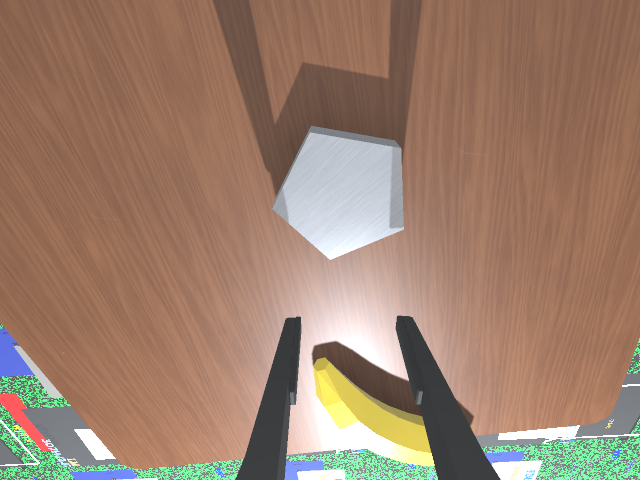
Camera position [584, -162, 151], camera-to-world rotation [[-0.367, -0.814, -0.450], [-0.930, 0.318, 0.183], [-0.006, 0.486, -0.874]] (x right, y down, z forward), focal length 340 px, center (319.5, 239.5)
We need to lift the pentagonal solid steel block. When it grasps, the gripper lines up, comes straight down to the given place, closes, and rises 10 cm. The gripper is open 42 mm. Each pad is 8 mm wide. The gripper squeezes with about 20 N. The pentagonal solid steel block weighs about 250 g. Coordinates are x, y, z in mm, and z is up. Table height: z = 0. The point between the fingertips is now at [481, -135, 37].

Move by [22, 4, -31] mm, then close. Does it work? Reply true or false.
false

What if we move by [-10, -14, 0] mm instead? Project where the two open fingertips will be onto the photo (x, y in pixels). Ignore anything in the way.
[339, 329] and [433, 329]

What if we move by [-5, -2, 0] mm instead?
[308, 328] and [402, 328]

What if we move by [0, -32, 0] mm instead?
[369, 302] and [468, 301]
